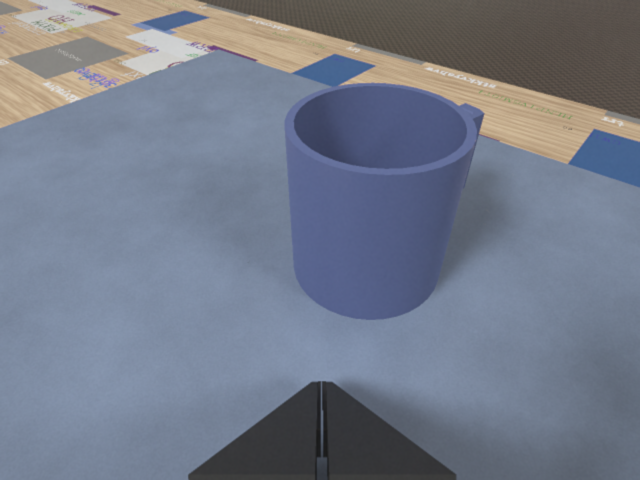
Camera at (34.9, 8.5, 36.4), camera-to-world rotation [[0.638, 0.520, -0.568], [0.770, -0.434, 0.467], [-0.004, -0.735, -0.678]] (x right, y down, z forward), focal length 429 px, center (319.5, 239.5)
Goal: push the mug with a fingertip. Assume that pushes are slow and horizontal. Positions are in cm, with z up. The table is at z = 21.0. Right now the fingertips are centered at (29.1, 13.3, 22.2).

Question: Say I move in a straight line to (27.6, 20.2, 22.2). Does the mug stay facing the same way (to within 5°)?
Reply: No.
